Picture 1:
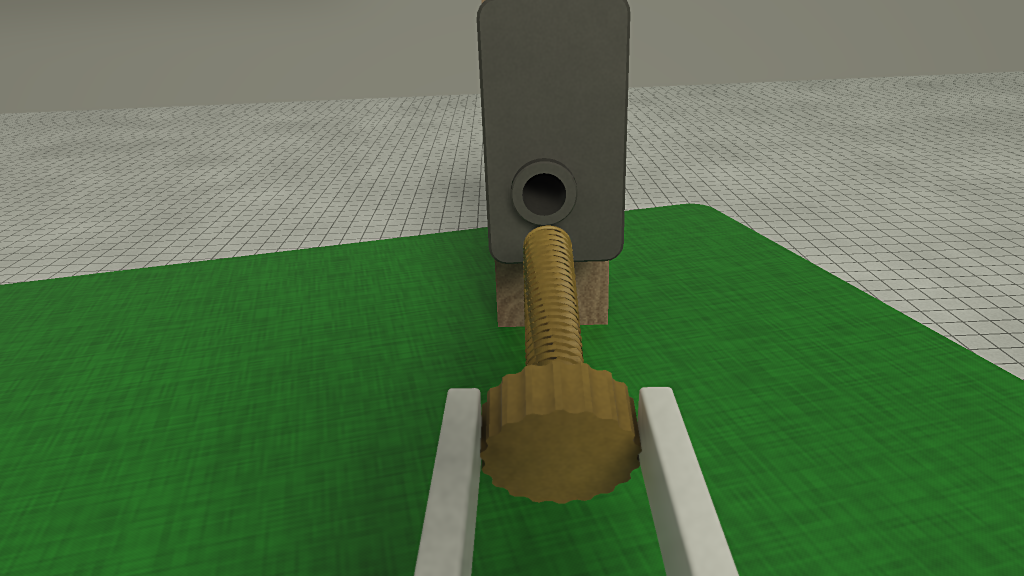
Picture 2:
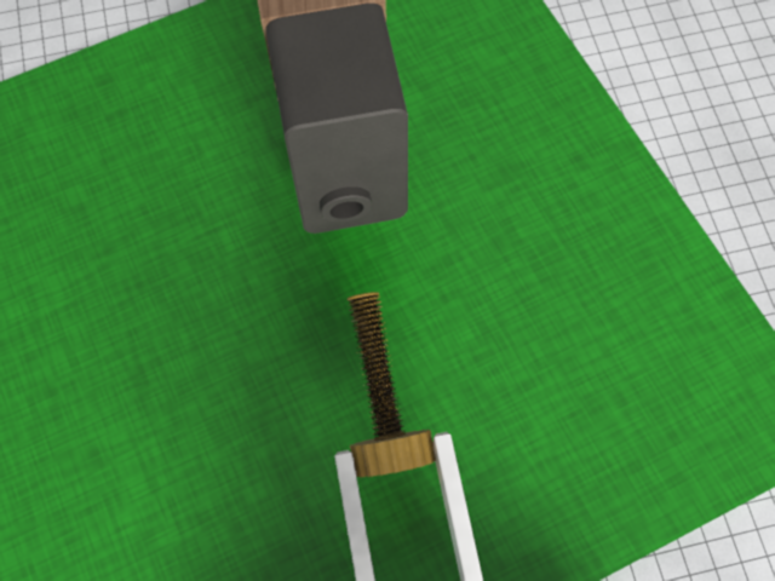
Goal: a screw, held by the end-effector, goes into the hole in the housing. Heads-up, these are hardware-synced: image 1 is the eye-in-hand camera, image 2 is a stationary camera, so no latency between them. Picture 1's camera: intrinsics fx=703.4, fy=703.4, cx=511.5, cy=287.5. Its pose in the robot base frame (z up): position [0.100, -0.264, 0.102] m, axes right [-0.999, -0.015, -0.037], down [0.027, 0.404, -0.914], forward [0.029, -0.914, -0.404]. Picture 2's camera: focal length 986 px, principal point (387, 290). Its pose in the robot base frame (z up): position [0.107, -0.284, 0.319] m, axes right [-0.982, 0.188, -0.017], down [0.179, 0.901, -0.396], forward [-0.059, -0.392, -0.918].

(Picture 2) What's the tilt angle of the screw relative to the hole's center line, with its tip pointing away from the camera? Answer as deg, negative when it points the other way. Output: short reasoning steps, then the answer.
If it were straight, the screw would be seen about 67° from end-on
It's seen about 85° from end-on
Its tail end leans 85 - 67 = 18° away from the camera, so its tip points towards the camera
Answer: -18
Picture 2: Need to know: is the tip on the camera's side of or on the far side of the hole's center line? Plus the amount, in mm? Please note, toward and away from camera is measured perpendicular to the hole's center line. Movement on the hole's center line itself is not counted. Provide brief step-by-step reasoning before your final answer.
Picture 2: tip at (362, 295), hole at (346, 210)
Picture 1: tip at (547, 243), hole at (544, 194)
Let g be the gap along the axis, d the offset away from picture 2's camera, and s the offset to the right in picture 2
s ≈ -0.2 mm
In picture 2 it looks 25.4 mm out along the axis: 0.88 g + 0.47 d = 25.4
In picture 1 it looks 9.8 mm out along the axis: 0.28 g + 0.96 d + 0.03 s = 9.8
Solving: g = 27.7 mm, d = 2.1 mm
Answer: far side, 2.1 mm
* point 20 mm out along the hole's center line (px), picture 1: (546, 221)
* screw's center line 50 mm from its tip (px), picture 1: (560, 453)
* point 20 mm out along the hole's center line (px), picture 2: (358, 268)
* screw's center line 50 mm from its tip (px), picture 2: (395, 463)
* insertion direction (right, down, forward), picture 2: [-0.19, -0.90, 0.39]
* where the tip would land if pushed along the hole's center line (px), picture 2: (346, 213)
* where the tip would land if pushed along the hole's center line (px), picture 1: (543, 203)
